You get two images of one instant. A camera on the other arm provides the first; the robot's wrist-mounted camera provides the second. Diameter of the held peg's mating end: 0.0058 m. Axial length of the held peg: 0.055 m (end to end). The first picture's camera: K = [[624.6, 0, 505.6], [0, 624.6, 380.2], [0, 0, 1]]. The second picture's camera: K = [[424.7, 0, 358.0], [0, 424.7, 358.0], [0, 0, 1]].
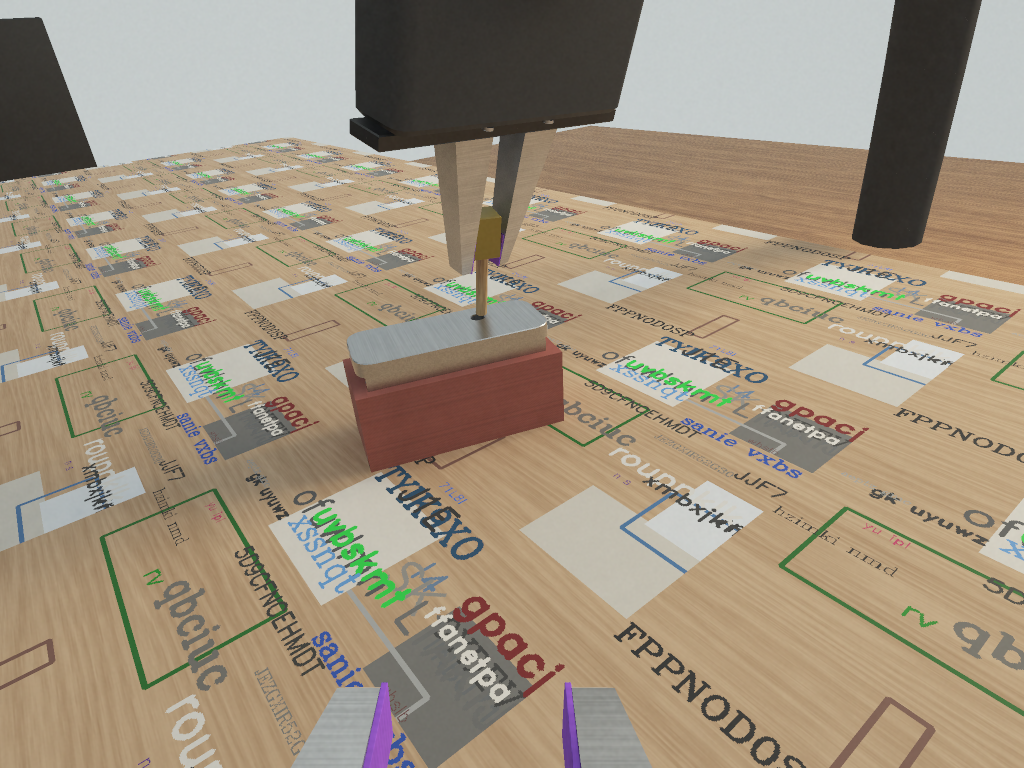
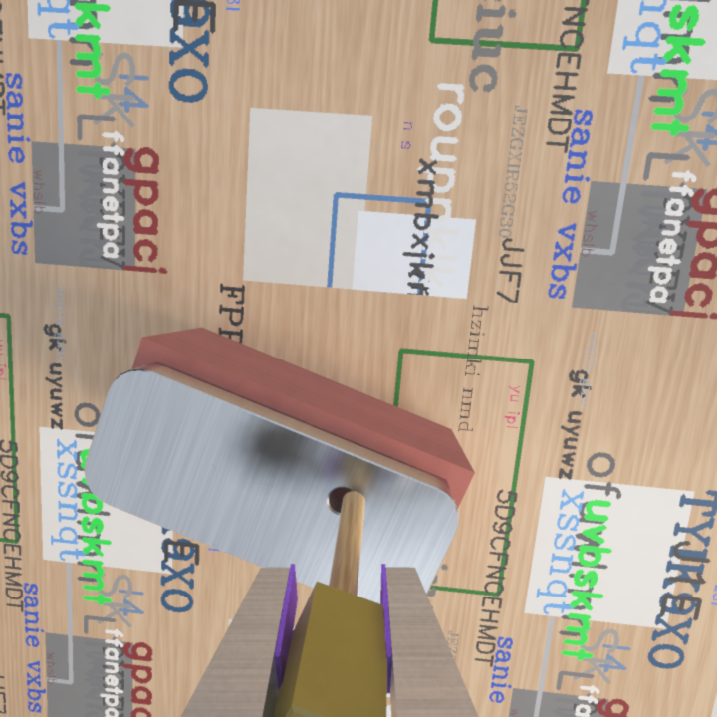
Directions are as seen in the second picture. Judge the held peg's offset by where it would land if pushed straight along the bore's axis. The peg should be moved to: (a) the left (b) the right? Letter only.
a
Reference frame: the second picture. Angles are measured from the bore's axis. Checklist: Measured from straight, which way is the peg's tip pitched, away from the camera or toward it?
The tip is pitched 10° toward the camera.
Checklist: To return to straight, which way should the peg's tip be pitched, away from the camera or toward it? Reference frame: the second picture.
The tip should be pitched 10° away from the camera.
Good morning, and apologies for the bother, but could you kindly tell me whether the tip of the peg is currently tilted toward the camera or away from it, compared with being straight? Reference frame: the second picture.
Toward
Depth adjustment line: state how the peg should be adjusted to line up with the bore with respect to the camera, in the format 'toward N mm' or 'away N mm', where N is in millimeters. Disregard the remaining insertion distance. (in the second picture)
away 1 mm
